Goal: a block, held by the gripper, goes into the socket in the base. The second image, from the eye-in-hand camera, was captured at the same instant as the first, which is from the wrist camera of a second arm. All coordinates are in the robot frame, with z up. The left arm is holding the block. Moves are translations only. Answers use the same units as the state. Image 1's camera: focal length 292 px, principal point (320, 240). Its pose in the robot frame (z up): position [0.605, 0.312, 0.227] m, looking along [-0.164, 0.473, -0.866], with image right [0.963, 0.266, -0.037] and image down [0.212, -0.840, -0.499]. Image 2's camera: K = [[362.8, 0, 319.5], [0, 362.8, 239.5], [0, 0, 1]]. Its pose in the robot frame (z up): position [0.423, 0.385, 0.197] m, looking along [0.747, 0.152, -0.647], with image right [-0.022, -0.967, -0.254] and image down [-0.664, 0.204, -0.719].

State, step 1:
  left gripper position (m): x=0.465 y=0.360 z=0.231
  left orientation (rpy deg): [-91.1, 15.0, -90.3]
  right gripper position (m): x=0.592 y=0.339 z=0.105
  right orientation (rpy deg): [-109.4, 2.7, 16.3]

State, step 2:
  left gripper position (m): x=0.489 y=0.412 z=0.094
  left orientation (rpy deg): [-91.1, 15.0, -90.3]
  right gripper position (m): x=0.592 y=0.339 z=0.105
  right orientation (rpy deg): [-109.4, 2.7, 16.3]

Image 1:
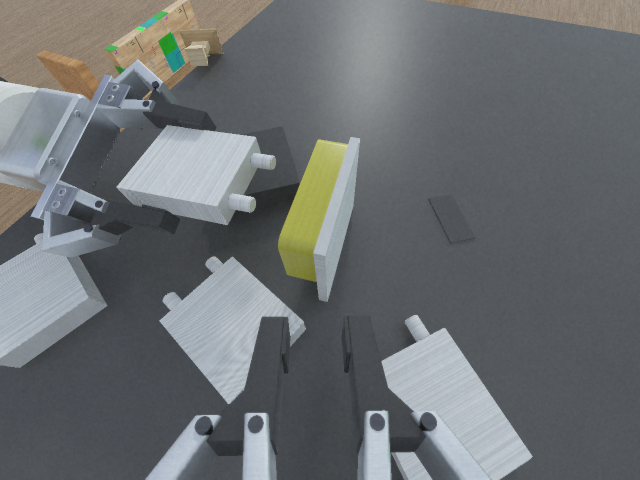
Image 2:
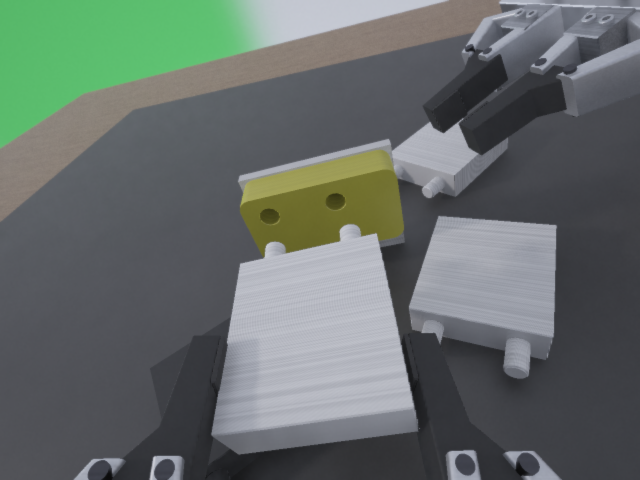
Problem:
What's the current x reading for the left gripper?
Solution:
0.489

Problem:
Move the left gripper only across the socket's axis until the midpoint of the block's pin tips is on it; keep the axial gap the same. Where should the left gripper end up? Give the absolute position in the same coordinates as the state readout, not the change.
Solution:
x=0.489 y=0.417 z=0.093
